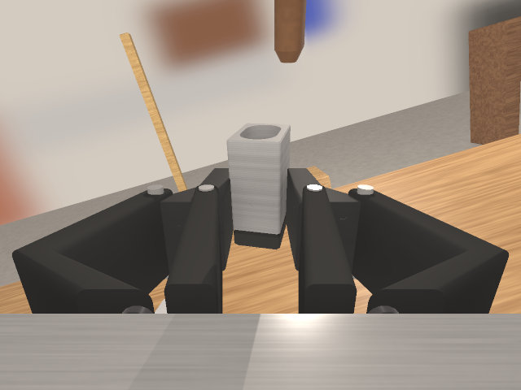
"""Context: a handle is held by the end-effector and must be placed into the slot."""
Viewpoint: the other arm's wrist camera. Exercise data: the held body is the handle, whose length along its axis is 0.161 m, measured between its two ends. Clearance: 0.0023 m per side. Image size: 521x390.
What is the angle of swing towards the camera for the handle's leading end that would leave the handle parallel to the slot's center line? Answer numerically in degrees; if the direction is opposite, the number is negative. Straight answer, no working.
8
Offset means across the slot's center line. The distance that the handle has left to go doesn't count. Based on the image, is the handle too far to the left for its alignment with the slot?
No
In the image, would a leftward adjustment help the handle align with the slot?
Yes
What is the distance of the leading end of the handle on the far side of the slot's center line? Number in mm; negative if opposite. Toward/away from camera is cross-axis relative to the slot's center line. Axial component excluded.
5
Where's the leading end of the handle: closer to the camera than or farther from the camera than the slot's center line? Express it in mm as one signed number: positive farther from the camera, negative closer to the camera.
5
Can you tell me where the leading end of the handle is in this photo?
(289, 60)
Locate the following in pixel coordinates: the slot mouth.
(261, 131)
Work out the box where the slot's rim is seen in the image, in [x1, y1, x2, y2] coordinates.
[239, 125, 280, 139]
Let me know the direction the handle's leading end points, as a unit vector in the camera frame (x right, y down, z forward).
[0.03, 0.82, 0.57]
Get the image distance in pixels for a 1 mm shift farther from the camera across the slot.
0.7
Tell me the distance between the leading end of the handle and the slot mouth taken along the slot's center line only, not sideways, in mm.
24 mm
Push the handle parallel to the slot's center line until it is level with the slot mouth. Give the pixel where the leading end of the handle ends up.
(288, 127)
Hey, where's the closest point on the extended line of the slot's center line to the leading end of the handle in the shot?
(259, 61)
